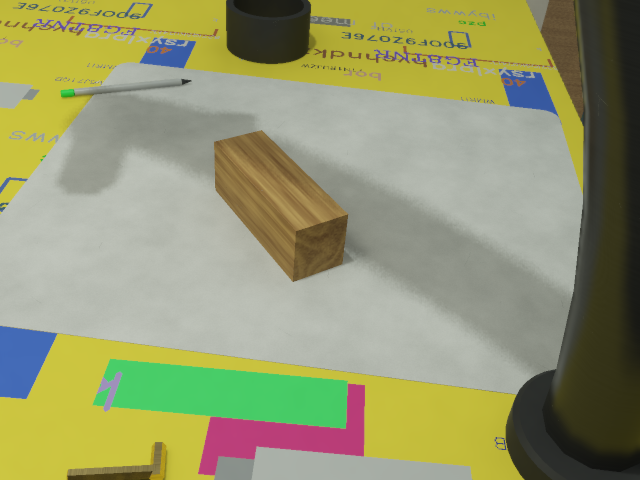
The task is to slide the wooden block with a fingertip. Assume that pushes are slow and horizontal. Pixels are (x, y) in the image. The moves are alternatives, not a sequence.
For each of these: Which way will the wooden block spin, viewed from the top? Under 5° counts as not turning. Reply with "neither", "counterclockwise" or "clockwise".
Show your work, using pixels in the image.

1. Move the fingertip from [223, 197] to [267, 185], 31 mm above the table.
Center of mass: [276, 201]
Looking along the push, its line passes 10 mm left of the center of mass.
Pushing on the left turns it clockwise.
Answer: clockwise

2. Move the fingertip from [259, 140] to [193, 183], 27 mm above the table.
Center of mass: [276, 201]
Looking along the push, its line passes 57 mm right of the center of mass.
Pushing on the right turns it counterclockwise.
Answer: counterclockwise

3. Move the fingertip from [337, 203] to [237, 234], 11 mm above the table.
Center of mass: [276, 201]
Looking along the push, its line passes 10 mm left of the center of mass.
Pushing on the left turns it clockwise.
Answer: clockwise

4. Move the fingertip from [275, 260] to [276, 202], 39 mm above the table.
Center of mass: [276, 201]
The line of the push goes through the center of mass.
The fingertip meets that side 60° from head-on, so it slides along it, and the force ends up right of the center of mass.
That turns it counterclockwise.
Answer: counterclockwise
